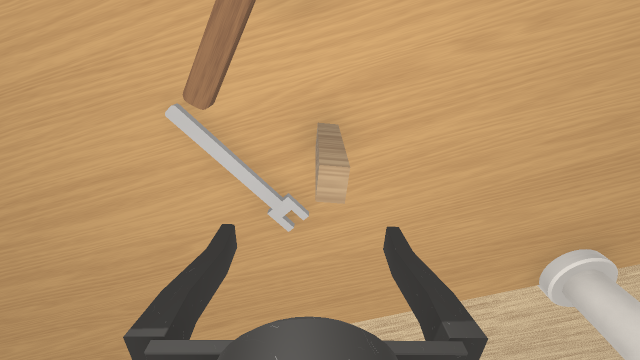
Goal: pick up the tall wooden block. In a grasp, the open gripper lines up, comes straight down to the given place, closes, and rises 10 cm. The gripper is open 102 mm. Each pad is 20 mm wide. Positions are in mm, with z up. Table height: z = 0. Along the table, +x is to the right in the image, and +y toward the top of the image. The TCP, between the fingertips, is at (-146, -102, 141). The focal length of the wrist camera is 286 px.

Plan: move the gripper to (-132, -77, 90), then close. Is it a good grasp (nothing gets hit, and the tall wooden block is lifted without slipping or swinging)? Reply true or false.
true

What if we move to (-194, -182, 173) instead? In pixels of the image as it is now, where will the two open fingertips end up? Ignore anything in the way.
(170, 358) and (316, 359)

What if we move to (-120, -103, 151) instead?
(271, 245) and (425, 247)

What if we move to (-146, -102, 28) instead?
(263, 169) and (360, 171)

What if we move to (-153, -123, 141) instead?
(229, 260) and (371, 262)
